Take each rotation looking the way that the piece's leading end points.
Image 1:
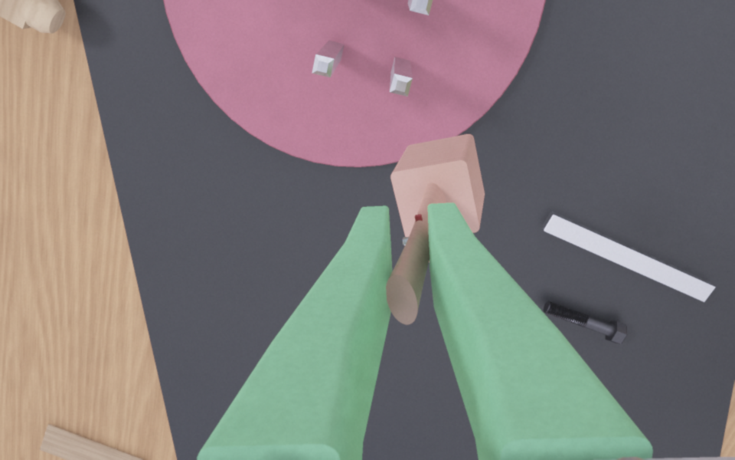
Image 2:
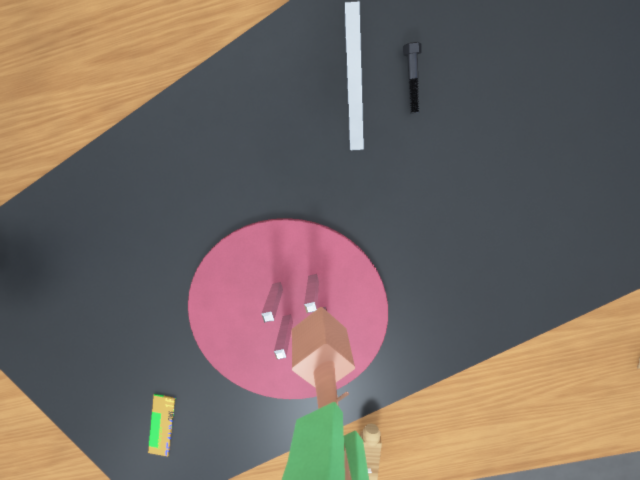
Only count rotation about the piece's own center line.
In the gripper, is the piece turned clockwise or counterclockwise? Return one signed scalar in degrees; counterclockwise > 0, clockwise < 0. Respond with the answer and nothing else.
11
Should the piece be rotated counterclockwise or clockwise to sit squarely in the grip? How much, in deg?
clockwise, 11°
